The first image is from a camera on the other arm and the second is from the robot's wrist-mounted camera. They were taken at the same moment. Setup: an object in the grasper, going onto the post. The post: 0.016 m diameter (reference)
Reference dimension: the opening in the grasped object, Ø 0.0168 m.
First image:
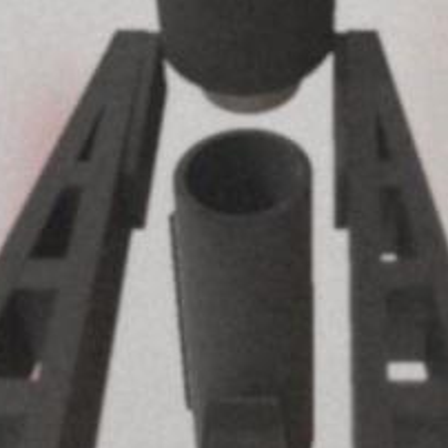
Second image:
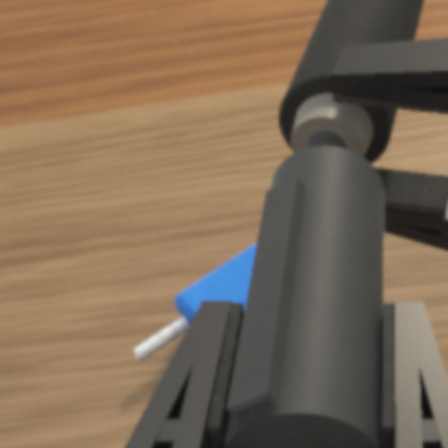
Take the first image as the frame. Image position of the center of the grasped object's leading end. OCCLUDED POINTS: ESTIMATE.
[242, 172]
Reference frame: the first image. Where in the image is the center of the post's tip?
[252, 102]
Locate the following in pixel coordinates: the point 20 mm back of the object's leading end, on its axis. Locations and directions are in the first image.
[247, 273]
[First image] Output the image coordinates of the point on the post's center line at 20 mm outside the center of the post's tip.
[258, 195]
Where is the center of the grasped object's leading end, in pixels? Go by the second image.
[327, 191]
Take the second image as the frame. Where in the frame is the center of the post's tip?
[322, 162]
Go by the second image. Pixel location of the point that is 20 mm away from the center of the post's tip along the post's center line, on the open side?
[299, 229]
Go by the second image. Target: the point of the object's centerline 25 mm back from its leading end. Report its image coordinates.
[318, 287]
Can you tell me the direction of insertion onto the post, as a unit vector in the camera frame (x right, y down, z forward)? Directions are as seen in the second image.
[0.12, -0.60, 0.79]
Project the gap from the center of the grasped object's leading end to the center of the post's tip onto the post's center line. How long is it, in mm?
10.8 mm
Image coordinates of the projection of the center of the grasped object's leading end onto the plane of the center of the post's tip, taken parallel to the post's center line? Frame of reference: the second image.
[338, 157]
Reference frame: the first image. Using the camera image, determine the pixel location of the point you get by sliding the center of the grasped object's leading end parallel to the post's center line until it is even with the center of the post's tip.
[239, 119]
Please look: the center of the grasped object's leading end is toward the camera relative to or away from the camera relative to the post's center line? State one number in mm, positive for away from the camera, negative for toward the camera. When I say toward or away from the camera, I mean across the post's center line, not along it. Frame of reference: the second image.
-2.5
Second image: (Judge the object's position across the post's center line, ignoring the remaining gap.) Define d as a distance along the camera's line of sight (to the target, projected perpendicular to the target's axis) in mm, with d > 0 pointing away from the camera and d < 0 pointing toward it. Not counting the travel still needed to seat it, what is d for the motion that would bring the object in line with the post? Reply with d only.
2.5
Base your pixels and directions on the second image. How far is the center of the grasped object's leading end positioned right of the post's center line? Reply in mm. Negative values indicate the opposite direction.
+2.7
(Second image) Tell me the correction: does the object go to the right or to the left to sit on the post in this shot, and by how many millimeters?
To the left, 2.7 millimeters
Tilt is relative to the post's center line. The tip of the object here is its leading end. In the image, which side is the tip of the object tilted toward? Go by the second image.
Left
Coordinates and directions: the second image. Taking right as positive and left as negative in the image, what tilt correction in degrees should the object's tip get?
7°
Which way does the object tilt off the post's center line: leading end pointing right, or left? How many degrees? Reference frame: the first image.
1 deg right
